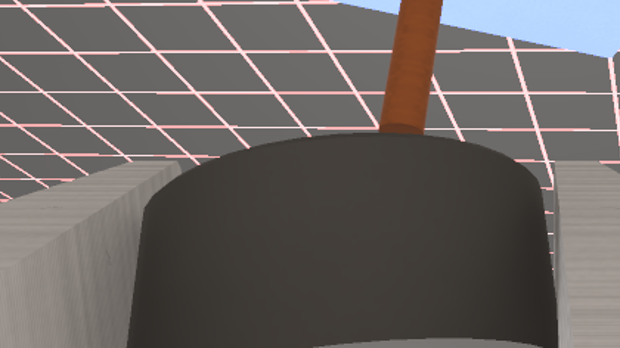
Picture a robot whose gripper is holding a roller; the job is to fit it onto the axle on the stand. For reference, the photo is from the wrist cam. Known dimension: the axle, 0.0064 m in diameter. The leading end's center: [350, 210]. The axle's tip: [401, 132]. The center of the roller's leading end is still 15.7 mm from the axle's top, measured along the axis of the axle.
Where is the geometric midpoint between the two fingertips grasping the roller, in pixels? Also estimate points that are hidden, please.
[369, 211]
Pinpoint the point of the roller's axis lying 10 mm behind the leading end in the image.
[351, 298]
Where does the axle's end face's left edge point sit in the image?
[378, 129]
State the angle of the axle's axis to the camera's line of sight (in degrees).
67
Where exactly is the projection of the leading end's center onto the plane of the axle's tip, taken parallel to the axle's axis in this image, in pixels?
[372, 88]
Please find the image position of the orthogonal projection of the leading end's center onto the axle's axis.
[382, 245]
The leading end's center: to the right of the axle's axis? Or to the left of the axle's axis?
Left
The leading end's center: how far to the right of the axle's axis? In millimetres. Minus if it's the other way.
-4.6
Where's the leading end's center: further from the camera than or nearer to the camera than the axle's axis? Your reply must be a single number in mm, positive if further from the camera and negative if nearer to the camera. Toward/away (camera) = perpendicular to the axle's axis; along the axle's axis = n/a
-12.7
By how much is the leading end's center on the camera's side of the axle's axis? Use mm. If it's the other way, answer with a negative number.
12.7
